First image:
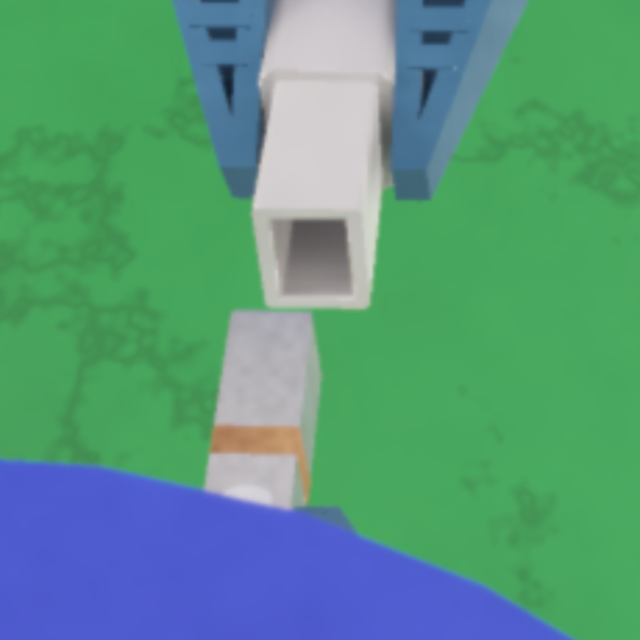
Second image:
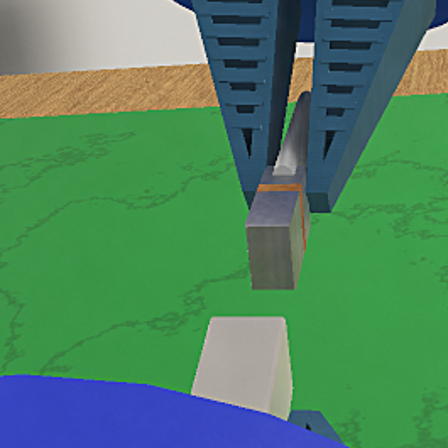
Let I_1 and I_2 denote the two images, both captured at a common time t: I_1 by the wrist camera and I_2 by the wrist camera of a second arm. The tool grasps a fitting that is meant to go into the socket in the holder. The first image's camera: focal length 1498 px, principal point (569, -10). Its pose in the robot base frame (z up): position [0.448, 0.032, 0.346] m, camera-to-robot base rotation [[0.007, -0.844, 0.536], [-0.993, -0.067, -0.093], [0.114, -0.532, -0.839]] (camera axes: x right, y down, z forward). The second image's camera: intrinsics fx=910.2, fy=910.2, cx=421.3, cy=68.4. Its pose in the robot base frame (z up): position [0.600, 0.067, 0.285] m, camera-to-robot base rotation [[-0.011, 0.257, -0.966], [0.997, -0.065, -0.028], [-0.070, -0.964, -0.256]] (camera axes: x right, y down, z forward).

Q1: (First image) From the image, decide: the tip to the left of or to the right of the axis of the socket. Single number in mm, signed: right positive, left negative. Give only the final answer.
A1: -1.8

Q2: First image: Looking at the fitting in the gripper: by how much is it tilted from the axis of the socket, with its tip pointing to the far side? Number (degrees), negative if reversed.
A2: -10

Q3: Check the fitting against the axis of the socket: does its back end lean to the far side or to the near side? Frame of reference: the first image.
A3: far side

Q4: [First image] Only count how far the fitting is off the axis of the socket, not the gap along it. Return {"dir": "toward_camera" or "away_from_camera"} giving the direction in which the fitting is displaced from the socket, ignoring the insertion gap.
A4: {"dir": "toward_camera"}

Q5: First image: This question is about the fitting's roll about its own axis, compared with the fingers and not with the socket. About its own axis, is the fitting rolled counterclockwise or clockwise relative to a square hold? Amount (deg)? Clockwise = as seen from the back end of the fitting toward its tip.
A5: clockwise, 3 degrees
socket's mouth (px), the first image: (312, 260)
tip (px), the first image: (278, 340)
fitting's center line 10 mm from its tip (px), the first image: (262, 464)
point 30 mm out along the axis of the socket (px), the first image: (266, 592)
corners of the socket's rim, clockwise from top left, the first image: (269, 219), (346, 220), (353, 298), (280, 297)
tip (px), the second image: (270, 258)
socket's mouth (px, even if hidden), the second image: (252, 355)
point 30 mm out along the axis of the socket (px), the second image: (283, 203)
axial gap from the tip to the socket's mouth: 12.0 mm
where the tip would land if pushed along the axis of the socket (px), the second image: (256, 326)
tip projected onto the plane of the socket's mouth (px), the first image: (296, 221)
